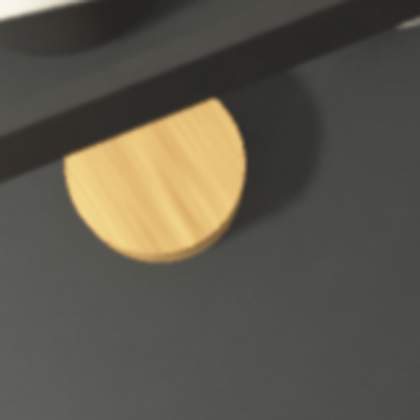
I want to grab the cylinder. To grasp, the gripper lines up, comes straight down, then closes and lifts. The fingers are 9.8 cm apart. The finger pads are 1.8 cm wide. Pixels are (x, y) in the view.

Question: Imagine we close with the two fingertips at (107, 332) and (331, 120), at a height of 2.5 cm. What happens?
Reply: It slips out as the fingers close.
